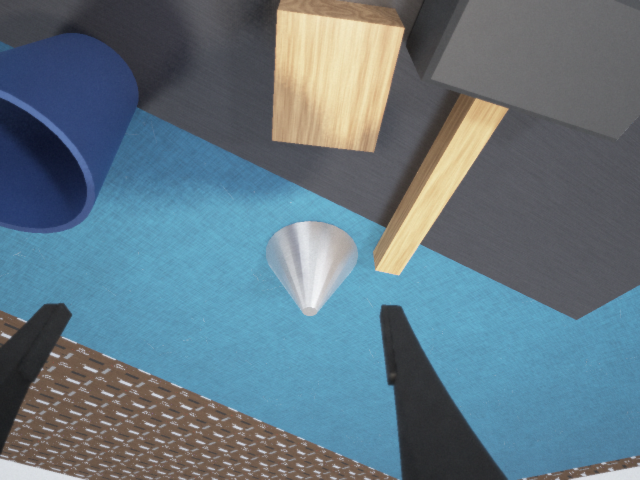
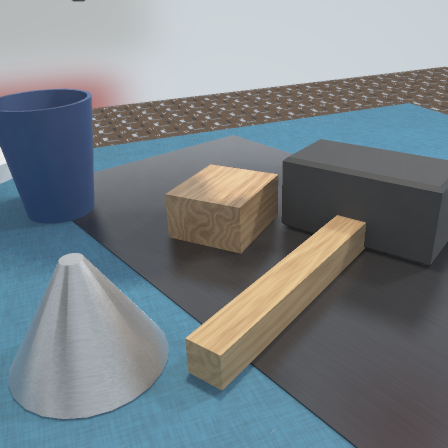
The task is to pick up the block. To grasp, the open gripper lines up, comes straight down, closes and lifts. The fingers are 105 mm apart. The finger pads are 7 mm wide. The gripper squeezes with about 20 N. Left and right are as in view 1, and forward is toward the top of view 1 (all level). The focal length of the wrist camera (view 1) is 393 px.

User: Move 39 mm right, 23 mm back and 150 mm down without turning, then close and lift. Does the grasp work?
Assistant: No
